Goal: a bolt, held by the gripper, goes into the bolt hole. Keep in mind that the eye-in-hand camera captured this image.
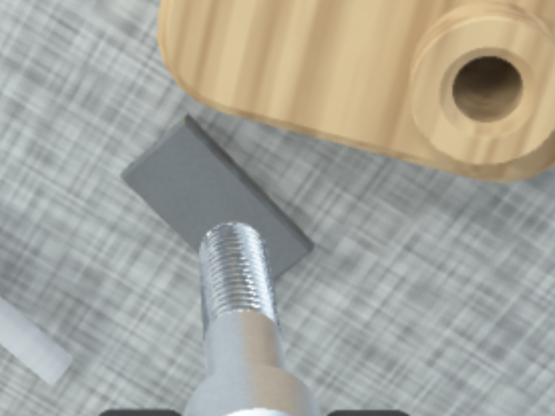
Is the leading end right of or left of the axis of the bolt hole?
Left

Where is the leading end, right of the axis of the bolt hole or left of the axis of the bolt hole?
Left

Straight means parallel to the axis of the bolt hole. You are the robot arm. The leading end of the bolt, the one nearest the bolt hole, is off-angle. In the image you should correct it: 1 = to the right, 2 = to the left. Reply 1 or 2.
1

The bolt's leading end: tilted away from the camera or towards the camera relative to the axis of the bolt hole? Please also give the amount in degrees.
Away, 1°

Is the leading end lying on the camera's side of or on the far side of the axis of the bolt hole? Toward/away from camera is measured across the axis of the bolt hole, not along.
Far side

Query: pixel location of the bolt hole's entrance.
[488, 94]

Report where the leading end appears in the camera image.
[233, 251]

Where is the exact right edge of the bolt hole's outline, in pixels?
[523, 98]

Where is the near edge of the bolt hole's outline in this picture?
[494, 60]

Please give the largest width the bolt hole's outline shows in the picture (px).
72 px

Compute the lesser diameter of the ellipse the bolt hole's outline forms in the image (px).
66 px

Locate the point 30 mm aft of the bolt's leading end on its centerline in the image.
[248, 393]

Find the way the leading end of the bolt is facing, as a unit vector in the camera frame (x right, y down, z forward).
[-0.06, -0.43, 0.90]

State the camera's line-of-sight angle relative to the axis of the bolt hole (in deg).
19°

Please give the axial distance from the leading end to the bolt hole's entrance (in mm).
29.9 mm

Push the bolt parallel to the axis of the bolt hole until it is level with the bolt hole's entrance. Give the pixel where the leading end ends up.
[265, 154]

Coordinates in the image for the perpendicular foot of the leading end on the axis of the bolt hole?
[497, 184]
